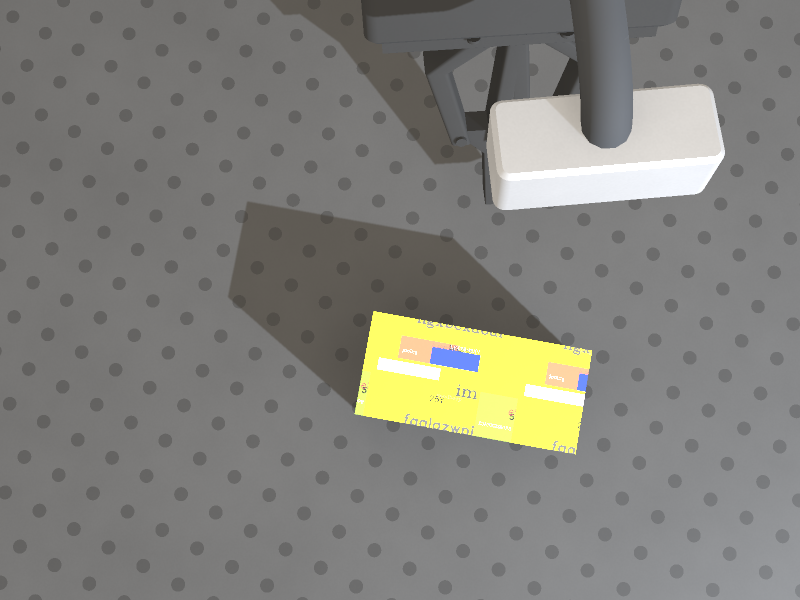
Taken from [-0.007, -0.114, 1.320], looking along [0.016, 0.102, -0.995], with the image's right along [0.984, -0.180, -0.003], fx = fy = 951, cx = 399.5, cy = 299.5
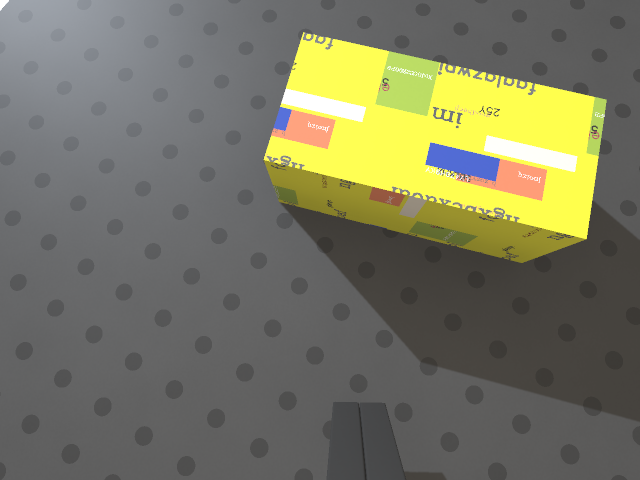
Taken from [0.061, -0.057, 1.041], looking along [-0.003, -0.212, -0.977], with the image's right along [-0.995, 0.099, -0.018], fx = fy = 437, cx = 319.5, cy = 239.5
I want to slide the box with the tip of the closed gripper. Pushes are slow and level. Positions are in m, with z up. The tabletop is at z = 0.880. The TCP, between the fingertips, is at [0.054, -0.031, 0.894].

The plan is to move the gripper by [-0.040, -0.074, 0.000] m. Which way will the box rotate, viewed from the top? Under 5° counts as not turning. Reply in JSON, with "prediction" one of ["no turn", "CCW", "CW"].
{"prediction": "CCW"}

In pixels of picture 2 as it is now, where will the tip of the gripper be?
[446, 184]

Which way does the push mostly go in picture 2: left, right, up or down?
up

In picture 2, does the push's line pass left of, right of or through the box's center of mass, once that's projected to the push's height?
Right of it
